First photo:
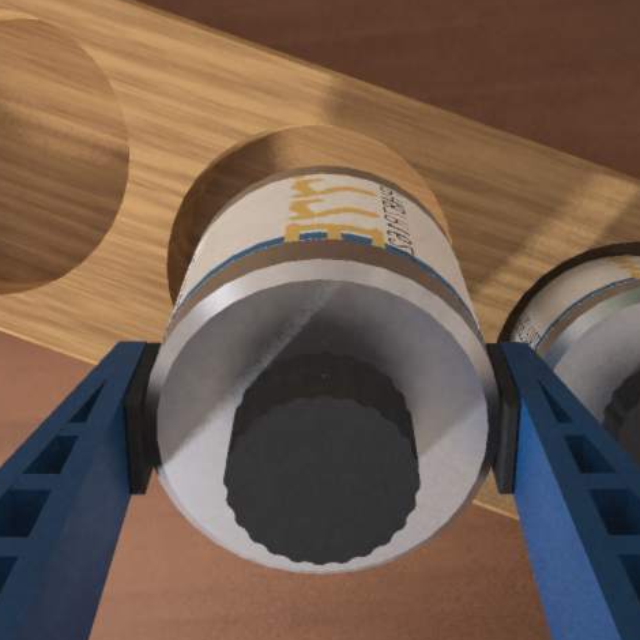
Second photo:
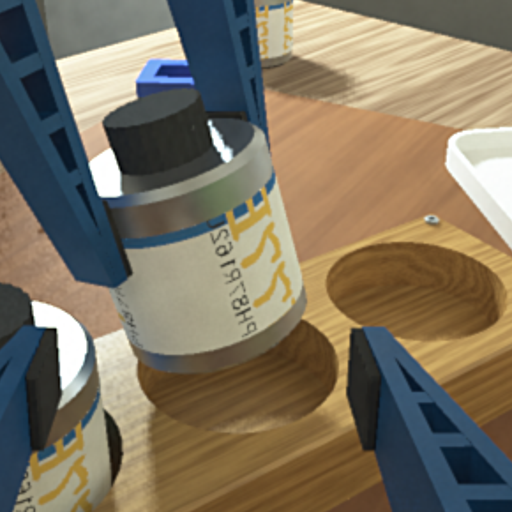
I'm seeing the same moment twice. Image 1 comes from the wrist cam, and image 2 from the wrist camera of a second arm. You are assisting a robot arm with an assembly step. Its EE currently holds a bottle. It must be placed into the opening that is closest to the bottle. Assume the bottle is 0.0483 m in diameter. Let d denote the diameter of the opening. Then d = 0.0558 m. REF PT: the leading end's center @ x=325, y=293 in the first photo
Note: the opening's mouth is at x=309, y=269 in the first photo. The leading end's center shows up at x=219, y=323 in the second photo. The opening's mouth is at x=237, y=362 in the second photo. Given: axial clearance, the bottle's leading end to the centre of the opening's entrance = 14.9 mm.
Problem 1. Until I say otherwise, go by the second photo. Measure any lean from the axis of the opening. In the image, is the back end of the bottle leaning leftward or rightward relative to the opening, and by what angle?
Leftward, 14.0°
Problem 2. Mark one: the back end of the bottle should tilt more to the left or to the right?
right
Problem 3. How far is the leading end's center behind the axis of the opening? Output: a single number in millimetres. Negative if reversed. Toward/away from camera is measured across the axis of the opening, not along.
-2.0
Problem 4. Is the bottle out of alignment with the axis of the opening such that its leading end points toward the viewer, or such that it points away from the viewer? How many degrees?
Toward, 5.0°
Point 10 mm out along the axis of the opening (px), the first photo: x=303, y=275
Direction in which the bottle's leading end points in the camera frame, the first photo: [-0.02, -0.34, 0.94]
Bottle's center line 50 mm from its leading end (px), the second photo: x=164, y=150
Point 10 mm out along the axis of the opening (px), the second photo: x=237, y=333
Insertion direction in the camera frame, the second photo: [0.02, 0.86, 0.51]
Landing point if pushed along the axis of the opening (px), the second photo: x=220, y=367
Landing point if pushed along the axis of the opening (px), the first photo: x=332, y=281
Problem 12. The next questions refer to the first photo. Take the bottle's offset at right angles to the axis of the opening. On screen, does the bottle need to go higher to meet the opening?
Yes
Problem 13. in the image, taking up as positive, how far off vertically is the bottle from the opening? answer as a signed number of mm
-2.4 mm
